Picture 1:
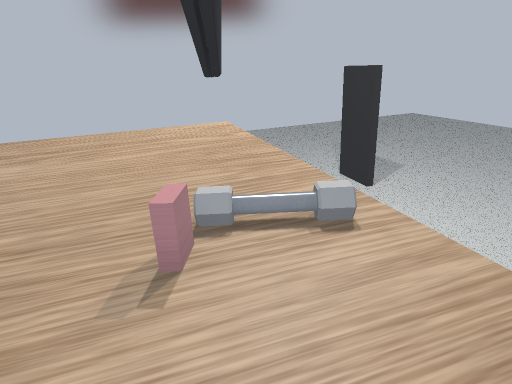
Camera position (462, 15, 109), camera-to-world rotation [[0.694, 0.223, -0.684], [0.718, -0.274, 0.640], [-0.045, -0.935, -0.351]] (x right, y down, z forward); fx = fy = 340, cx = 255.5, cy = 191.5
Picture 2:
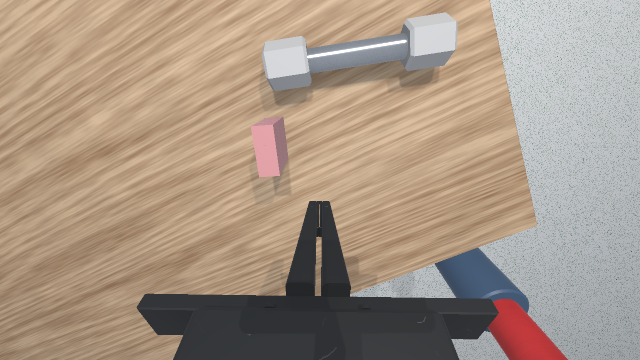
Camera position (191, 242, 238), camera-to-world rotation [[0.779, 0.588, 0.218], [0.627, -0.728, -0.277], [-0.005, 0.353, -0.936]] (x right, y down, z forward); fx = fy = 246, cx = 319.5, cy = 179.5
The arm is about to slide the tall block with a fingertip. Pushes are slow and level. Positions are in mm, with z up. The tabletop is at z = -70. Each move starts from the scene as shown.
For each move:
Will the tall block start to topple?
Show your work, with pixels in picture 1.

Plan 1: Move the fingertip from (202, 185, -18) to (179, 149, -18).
Center of mass: (173, 225)
Path: (201, 205) to (156, 211)
The push is 52 mm up, and the edge of the base is 12 mm past the center of mass.
Tipping takes table friction over about 0.2, and most tables have more.
Answer: Yes.

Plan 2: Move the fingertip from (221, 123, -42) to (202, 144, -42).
Center of mass: (173, 225)
Path: (157, 259) to (167, 243)
The push is 28 mm up, and the edge of the base is 26 mm past the center of mass.
Tipping takes table friction over about 0.9, and most tables have less.
Answer: No.
